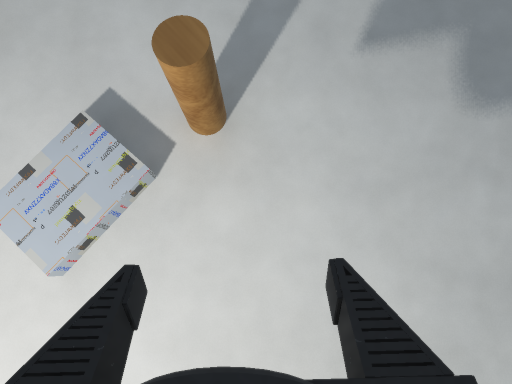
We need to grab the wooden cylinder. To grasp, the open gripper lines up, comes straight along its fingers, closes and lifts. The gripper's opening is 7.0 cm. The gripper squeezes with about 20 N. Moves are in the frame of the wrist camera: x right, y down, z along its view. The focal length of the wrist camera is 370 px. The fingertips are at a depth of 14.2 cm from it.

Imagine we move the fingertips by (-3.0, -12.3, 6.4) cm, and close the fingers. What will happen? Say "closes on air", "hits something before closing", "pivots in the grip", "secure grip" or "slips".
secure grip
